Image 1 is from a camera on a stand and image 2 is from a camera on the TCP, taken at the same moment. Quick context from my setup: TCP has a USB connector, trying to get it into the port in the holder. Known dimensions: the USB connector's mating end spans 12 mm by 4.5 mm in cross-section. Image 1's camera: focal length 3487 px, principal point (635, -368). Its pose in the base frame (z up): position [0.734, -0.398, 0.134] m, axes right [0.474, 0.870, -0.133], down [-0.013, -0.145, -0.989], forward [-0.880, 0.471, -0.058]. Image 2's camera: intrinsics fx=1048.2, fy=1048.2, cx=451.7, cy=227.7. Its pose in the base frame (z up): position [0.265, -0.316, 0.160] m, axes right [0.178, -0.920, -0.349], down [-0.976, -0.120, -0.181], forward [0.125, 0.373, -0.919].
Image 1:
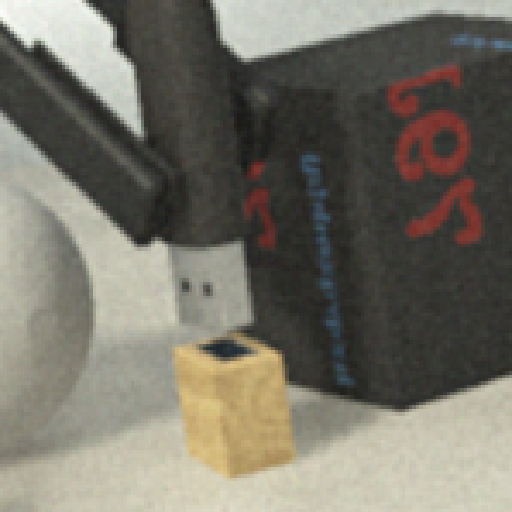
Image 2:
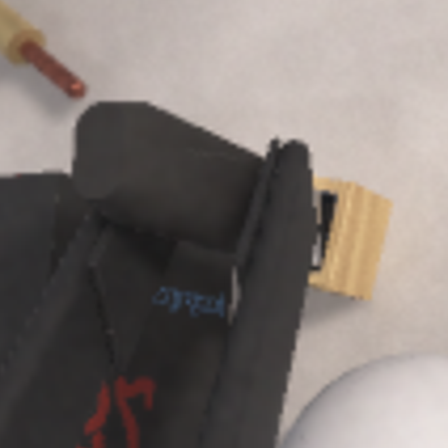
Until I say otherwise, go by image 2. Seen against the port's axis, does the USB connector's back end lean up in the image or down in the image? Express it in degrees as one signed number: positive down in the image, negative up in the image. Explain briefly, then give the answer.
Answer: Tip at (307, 228)
30 mm back along its center line: (195, 186)
If it were straight, that would be at (195, 186)
The difference has a component of 0.0 px up in the image
At about 7.81 px/mm, that's 0.0 / 7.81 = 0.0 mm
Its back end leans asin(0.0 / 30) = 0° that way
Answer: 0
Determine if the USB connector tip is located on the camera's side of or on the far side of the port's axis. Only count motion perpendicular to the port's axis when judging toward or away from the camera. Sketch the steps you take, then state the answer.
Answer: Image 2: tip at (307, 228), port at (314, 230)
Image 1: tip at (215, 323), port at (225, 350)
Let g be the gap along the axis, d the offset away from image 2's camera, and s the offset downward in image 2
s ≈ 0.2 mm
In image 2 it looks 1.2 mm out along the axis: 0.5 g + 0.87 d = 1.2
In image 1 it looks 3.7 mm out along the axis: 0.97 g + 0.04 d + 0.24 s = 3.7
Solving: g = 3.8 mm, d = -0.8 mm
Answer: camera's side
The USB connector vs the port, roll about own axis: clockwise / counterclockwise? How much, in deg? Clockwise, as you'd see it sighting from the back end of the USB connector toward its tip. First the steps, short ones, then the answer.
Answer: Across its tip, its midline runs from (306, 191) to (307, 267)
Matched to the port, that would run from (315, 191) to (298, 266)
So it's rolled about 15° counterclockwise
Answer: counterclockwise, 15°
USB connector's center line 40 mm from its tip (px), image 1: (175, 39)
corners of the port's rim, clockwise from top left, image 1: (194, 346), (227, 337), (258, 353), (224, 362)
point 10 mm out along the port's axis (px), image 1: (215, 279)
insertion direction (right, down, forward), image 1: [0.13, 0.99, 0.06]
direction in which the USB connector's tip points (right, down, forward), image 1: [0.13, 0.99, 0.06]
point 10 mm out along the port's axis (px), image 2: (283, 218)
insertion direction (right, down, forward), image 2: [0.35, 0.18, 0.92]
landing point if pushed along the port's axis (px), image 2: (318, 233)
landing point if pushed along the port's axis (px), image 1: (219, 351)
